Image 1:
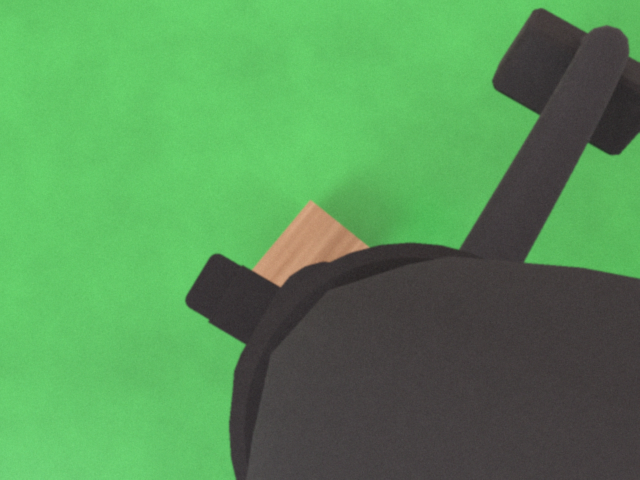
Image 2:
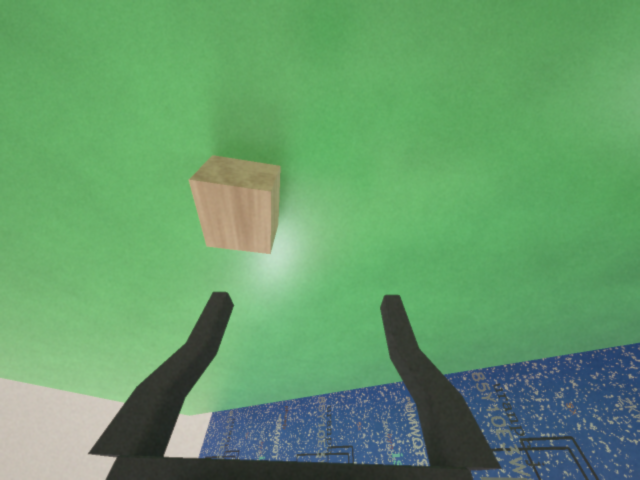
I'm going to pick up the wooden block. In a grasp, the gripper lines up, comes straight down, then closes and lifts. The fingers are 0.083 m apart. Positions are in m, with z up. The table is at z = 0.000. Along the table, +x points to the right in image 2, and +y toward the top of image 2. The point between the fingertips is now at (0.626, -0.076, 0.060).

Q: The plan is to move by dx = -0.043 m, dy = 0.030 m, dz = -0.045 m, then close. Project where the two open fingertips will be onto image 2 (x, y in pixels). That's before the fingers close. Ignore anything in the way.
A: (172, 207) and (306, 208)

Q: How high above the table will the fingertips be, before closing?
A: 0.015 m

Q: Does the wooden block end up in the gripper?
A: Yes.

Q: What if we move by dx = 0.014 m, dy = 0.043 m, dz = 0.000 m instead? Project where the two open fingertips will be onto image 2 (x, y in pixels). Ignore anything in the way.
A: (237, 243) and (435, 246)

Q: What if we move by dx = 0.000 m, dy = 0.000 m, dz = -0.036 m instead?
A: (248, 252) and (371, 254)

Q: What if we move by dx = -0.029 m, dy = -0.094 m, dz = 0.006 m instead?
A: (224, 368) and (325, 371)

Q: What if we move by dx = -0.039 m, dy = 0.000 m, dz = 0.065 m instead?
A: (57, 461) and (299, 470)

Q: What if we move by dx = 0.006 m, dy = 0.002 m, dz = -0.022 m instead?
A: (251, 266) and (384, 268)

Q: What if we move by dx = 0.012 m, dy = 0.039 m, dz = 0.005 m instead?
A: (230, 258) and (431, 261)
